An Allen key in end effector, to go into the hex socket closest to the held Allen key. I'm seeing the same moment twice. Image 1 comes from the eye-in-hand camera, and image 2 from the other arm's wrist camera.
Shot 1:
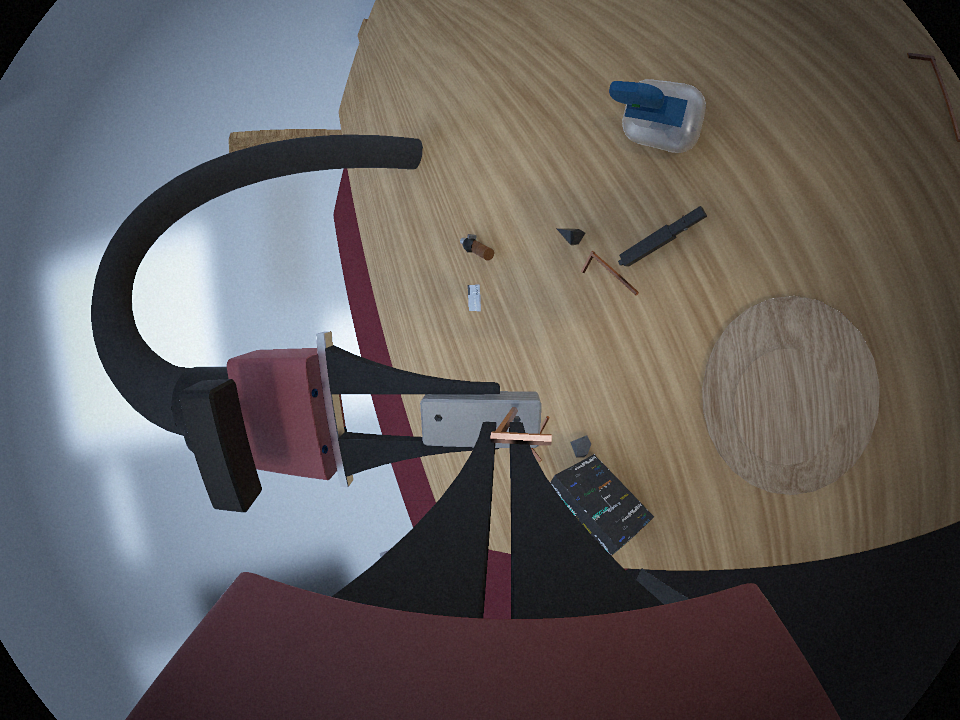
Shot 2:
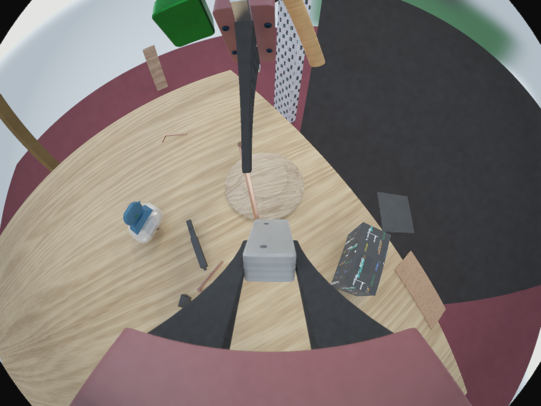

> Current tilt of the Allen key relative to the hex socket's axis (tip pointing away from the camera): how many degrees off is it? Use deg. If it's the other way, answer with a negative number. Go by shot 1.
+11.2
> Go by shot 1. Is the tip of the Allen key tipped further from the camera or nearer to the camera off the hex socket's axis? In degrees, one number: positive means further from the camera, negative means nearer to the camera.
+11.2
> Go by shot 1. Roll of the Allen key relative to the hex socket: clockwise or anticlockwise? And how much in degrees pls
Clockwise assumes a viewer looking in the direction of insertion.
Unclear from this view: somewhere between 18.0° clockwise and 15.0° anticlockwise. I'd look again from closer, or from another side.
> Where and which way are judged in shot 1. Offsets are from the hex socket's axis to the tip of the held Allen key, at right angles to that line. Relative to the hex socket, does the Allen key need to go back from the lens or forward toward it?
Back from the lens, 6.7 mm.
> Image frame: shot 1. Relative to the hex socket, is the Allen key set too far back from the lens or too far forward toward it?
Too far forward toward the lens, 6.7 mm.
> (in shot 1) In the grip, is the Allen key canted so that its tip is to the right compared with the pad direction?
yes
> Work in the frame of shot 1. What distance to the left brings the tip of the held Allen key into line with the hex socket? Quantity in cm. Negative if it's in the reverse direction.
-0.08
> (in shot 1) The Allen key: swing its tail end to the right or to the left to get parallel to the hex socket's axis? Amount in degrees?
6.9° right
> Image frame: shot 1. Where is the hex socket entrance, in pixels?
(516, 419)
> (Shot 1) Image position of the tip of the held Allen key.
(514, 410)
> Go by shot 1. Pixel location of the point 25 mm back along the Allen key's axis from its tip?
(507, 421)
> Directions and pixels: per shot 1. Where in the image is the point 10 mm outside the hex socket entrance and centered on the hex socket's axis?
(517, 427)
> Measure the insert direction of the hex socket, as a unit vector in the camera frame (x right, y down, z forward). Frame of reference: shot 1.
[0.07, -0.21, 0.97]
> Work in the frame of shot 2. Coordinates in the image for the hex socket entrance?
(266, 223)
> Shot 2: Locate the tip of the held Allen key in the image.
(257, 218)
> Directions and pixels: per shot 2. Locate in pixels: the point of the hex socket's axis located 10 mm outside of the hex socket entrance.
(266, 210)
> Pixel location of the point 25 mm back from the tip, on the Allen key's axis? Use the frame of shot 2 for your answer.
(249, 184)
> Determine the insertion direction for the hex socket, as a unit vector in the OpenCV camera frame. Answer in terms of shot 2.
[0.00, 0.98, 0.20]
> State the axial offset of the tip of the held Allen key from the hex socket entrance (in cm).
0.45
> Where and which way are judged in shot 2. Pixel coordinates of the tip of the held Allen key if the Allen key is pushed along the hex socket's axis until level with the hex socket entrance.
(257, 224)
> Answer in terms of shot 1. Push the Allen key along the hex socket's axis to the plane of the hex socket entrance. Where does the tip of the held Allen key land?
(513, 407)
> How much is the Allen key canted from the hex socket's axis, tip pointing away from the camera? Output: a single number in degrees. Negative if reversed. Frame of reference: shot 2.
+7.4
